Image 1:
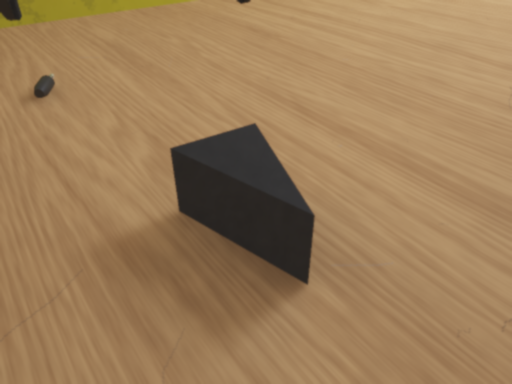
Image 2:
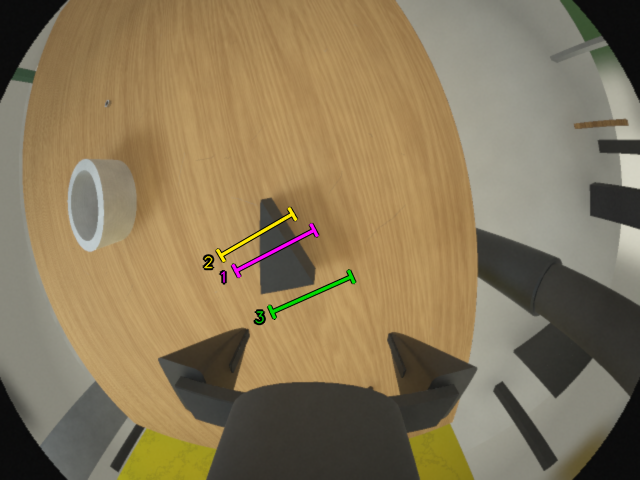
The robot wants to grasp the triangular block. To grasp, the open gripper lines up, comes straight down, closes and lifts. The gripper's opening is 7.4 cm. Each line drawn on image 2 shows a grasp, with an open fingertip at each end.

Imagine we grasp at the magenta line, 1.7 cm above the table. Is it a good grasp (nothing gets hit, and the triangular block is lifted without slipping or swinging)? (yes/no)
yes
